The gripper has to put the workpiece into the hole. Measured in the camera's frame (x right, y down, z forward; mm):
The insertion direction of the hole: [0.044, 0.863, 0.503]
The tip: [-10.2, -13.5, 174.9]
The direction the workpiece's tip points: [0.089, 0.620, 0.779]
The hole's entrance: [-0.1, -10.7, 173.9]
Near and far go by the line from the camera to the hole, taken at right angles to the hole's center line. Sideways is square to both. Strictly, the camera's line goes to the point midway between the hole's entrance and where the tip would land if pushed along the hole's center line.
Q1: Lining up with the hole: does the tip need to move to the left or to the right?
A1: right

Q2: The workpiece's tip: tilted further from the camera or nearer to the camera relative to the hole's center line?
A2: further

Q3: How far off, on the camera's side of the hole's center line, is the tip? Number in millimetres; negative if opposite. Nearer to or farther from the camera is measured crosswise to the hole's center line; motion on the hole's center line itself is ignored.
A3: -3

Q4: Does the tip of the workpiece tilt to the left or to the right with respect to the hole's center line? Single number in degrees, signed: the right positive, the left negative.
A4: 4
